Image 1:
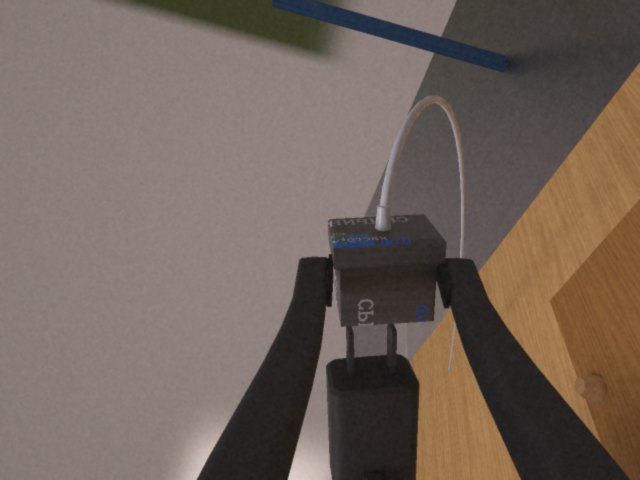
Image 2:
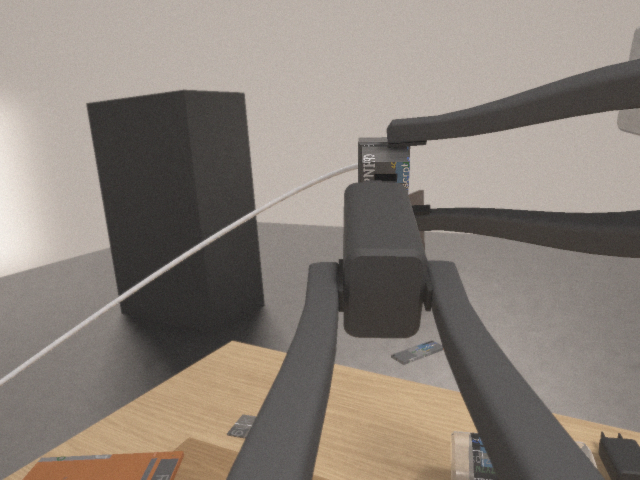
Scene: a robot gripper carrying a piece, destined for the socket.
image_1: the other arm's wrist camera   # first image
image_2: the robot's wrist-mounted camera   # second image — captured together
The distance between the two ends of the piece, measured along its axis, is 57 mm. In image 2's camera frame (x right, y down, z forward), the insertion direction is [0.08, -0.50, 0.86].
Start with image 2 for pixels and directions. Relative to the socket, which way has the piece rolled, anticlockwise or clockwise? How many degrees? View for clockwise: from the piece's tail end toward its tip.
clockwise, 1.8°
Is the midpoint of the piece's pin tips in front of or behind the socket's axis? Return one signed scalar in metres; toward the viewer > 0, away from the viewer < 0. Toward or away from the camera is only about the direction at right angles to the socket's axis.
0.003
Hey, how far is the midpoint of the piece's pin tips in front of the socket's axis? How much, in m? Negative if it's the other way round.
0.003
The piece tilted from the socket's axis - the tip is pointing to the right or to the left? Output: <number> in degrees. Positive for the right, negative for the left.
-2.5
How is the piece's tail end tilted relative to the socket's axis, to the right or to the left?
right
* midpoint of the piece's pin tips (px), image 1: (371, 326)
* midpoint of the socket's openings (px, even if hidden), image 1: (381, 308)
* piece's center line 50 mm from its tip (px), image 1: (371, 459)
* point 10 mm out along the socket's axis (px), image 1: (381, 338)
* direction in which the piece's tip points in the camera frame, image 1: [-0.04, -0.94, -0.33]
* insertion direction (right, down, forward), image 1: [-0.03, -0.93, -0.37]
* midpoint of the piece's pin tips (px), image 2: (371, 199)
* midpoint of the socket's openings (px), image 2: (384, 194)
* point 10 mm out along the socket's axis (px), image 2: (385, 206)
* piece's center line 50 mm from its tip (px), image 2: (382, 282)
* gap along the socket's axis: 0.009 m
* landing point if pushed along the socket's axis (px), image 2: (371, 188)
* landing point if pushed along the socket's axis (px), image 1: (371, 299)
